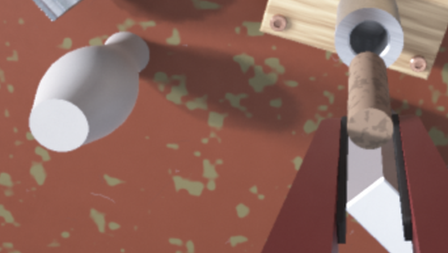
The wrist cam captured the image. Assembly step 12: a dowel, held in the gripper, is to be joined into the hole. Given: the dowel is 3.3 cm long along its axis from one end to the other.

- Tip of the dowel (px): [367, 69]
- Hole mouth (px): [369, 40]
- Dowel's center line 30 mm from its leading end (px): [369, 121]
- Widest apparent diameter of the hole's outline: 39 px
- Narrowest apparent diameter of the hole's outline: 37 px
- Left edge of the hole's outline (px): [349, 41]
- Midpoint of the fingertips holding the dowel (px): [370, 124]
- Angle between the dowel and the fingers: 0°
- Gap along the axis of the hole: 13.5 mm
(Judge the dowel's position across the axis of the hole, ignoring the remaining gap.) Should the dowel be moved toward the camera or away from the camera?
toward the camera
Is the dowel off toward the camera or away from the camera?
away from the camera
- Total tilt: 0°
